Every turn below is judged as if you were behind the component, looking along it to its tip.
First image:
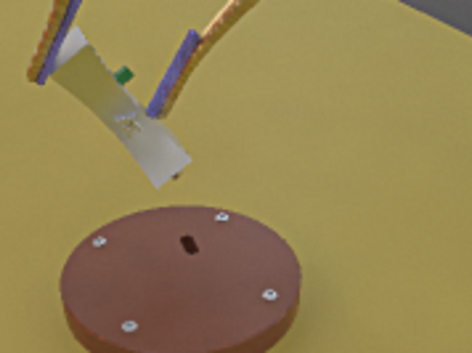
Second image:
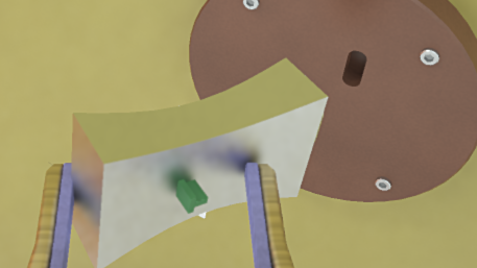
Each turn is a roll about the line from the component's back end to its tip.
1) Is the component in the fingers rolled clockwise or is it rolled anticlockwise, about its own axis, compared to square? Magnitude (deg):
clockwise, 12 degrees
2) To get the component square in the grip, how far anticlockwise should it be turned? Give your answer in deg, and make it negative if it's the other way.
12
